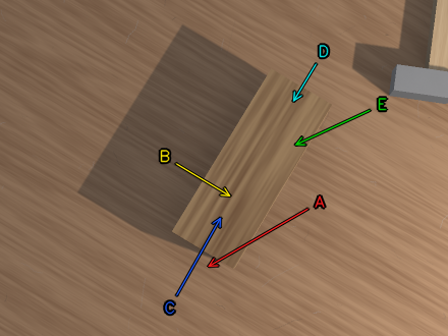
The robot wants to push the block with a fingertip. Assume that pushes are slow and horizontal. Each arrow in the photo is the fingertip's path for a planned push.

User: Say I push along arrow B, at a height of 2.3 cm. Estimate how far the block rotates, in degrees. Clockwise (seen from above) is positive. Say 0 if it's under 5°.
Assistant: -26
